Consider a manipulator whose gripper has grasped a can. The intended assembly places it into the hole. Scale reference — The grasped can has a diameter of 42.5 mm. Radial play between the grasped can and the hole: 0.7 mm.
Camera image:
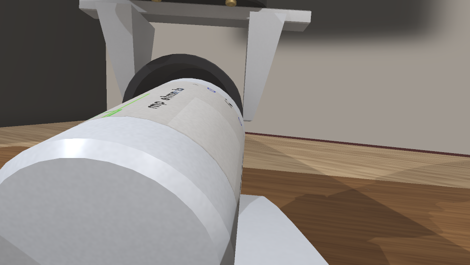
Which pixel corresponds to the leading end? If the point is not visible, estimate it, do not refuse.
(192, 130)

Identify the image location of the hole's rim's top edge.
(180, 63)

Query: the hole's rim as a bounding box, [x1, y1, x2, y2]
[130, 63, 234, 167]

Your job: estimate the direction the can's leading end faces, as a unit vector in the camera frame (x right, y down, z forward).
[0.07, -0.32, 0.94]

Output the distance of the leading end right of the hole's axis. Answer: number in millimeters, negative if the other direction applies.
5.2

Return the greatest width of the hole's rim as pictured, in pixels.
106 px

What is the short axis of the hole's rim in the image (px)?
102 px

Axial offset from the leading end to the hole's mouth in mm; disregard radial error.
Unclear from nearly end-on: probably 1 to 12 mm. A look from the side would help.

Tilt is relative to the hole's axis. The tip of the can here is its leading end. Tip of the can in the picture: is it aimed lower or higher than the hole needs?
higher

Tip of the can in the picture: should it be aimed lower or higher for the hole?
lower

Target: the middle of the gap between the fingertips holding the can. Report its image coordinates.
(145, 196)

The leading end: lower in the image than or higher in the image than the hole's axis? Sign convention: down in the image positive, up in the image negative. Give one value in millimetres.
5.0

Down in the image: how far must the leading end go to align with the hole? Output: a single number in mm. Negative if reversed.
-5.0

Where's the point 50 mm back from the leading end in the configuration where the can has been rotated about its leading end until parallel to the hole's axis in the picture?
(149, 171)

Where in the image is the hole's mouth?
(181, 117)

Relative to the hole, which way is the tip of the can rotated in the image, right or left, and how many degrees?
Right, 3 degrees

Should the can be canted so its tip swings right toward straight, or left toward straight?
Left
